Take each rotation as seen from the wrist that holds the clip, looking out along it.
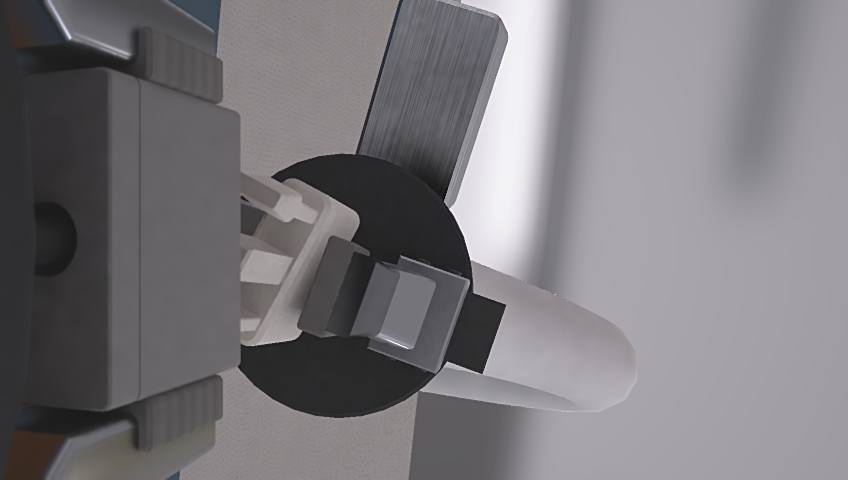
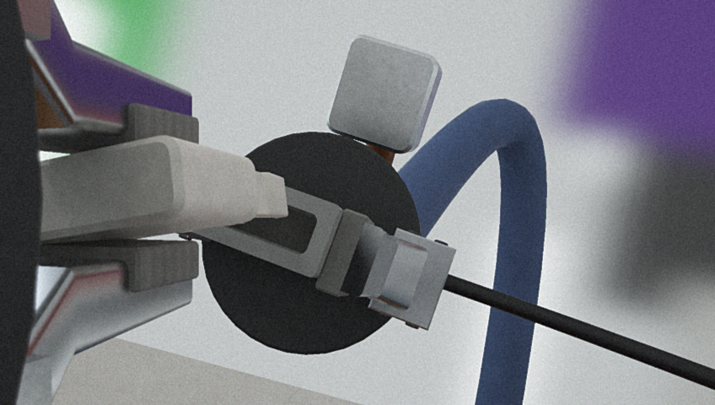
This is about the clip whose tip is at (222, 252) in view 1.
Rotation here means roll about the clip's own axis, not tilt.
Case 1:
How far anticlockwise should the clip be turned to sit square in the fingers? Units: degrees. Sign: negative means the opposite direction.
-9

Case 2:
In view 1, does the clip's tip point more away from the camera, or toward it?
Toward
